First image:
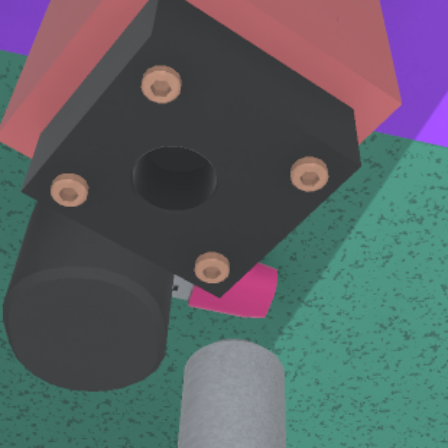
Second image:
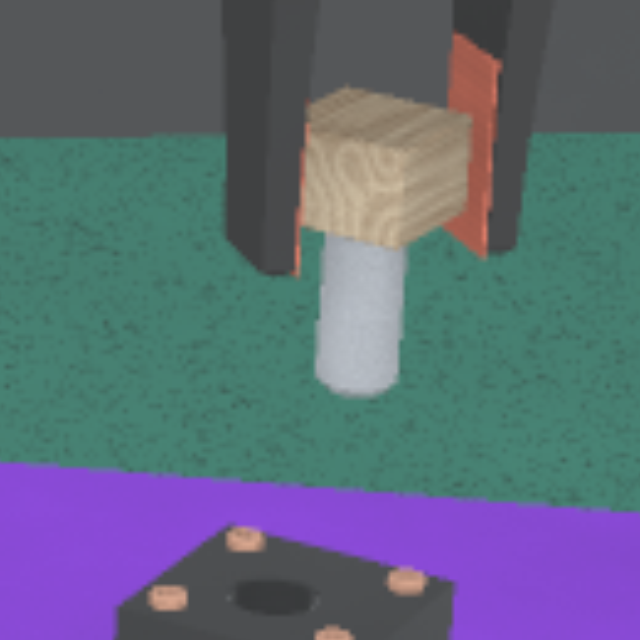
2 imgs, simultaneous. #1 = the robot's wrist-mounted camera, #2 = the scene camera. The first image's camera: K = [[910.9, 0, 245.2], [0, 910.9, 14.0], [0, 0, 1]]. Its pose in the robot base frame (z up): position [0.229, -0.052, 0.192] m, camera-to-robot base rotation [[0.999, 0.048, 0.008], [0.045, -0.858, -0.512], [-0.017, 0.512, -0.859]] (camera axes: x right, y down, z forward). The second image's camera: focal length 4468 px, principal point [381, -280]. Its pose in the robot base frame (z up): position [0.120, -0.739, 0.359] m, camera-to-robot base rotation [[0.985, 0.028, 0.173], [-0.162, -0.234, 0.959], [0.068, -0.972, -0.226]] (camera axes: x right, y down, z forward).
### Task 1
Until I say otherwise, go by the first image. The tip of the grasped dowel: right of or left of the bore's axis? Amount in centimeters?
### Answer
Right, 1.0 cm
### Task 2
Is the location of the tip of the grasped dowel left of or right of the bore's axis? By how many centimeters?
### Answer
Right, 1.0 cm
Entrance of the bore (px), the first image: [174, 180]
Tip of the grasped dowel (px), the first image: [234, 363]
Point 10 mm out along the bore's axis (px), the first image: [168, 228]
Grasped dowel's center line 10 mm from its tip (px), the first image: [232, 439]
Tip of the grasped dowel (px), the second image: [355, 385]
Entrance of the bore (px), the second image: [273, 595]
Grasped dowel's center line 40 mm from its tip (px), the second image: [374, 121]
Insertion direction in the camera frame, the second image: [-0.07, 0.97, 0.23]
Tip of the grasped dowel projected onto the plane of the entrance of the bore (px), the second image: [340, 594]
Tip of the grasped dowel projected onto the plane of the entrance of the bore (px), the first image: [240, 181]
